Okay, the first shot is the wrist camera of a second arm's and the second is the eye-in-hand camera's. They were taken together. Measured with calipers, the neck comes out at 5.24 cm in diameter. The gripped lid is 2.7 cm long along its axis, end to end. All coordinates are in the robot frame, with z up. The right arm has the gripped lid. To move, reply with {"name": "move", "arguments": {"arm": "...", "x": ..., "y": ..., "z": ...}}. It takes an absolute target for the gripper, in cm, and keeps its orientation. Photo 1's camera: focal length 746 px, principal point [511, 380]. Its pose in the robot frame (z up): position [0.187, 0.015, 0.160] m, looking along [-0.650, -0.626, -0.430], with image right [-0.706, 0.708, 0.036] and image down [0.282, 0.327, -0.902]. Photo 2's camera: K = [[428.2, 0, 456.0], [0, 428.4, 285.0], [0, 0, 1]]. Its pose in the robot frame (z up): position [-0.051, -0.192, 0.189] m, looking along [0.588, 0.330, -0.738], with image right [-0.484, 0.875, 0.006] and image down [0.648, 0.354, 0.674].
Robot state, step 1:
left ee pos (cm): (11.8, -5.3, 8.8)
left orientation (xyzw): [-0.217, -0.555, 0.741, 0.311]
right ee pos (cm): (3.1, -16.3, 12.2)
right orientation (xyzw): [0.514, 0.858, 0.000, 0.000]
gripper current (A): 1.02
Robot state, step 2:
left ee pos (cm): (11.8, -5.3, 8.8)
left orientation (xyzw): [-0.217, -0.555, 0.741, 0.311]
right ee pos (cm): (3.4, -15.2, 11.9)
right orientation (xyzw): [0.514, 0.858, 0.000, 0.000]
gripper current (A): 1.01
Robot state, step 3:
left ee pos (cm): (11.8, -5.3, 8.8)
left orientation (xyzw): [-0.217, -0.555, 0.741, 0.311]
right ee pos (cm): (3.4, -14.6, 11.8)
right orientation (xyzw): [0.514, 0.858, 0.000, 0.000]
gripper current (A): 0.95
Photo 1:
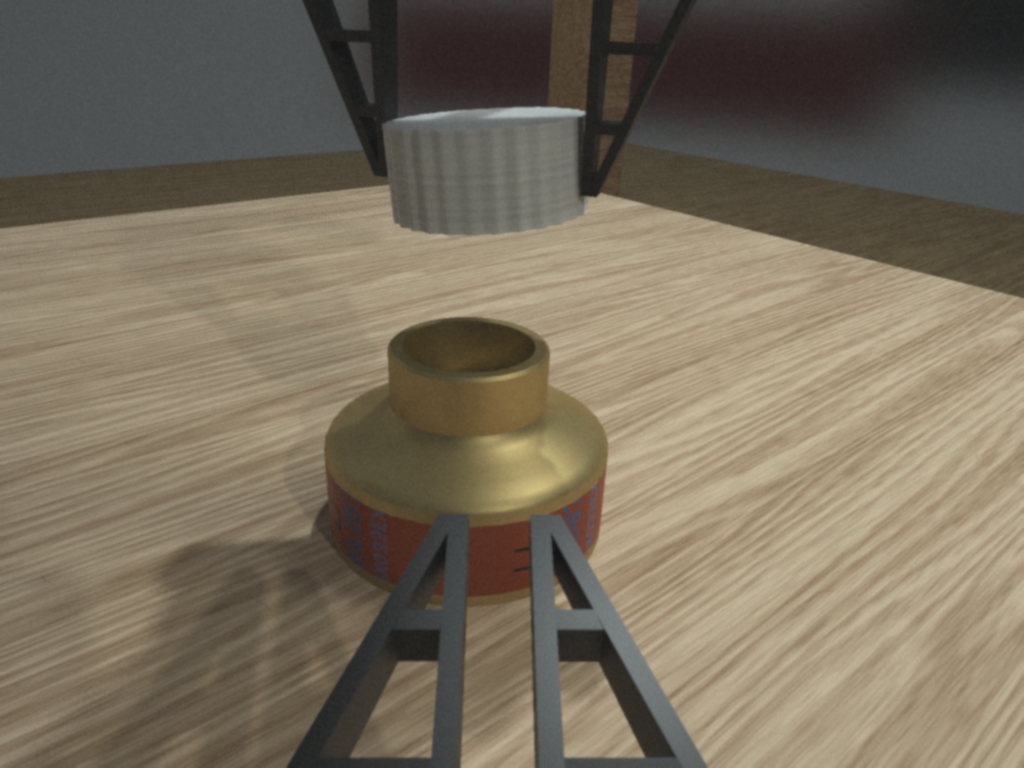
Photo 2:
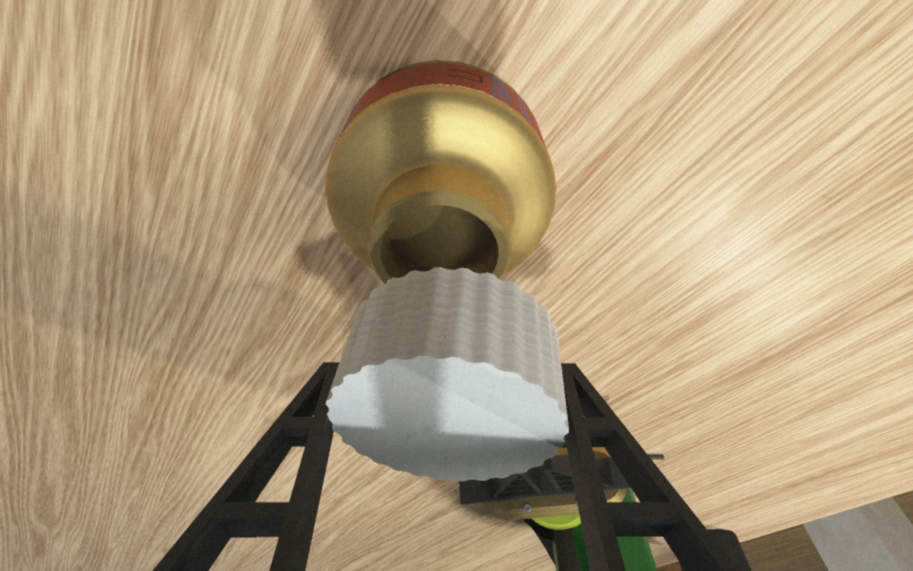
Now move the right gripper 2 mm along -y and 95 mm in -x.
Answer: {"name": "move", "arguments": {"arm": "right", "x": -6.1, "y": -14.8, "z": 11.8}}
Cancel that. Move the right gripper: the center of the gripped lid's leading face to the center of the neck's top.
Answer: {"name": "move", "arguments": {"arm": "right", "x": 3.9, "y": -15.0, "z": 7.5}}
